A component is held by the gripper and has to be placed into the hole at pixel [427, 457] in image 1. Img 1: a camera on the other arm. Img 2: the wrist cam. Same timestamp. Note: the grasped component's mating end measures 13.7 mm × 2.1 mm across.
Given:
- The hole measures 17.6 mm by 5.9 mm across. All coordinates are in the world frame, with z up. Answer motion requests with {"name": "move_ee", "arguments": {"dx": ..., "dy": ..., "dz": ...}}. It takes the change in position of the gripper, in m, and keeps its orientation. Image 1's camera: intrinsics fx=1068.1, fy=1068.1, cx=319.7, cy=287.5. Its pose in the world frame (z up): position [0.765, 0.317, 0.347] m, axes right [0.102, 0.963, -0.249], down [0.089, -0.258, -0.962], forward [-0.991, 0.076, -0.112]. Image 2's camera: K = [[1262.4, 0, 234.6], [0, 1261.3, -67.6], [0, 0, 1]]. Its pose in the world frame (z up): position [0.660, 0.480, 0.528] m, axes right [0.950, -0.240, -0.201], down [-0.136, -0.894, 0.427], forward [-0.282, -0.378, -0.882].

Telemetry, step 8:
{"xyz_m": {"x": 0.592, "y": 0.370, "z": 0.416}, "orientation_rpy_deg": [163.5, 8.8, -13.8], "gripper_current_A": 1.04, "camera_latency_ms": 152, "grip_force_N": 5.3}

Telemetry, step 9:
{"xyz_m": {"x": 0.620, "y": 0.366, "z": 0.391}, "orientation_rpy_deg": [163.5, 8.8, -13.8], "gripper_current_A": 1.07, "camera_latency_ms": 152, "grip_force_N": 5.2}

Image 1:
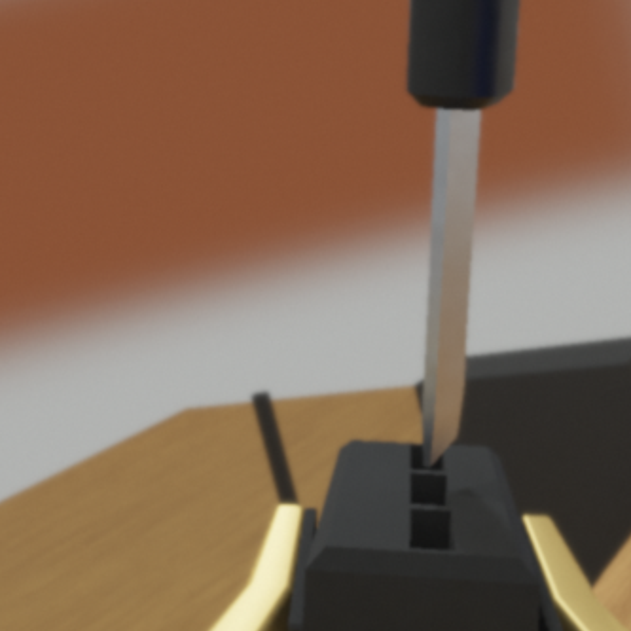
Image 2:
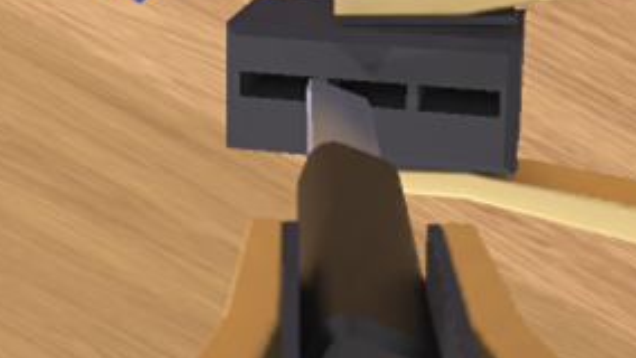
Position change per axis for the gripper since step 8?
{"x": 0.028, "y": -0.004, "z": -0.025}
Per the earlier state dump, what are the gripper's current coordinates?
{"x": 0.620, "y": 0.366, "z": 0.391}
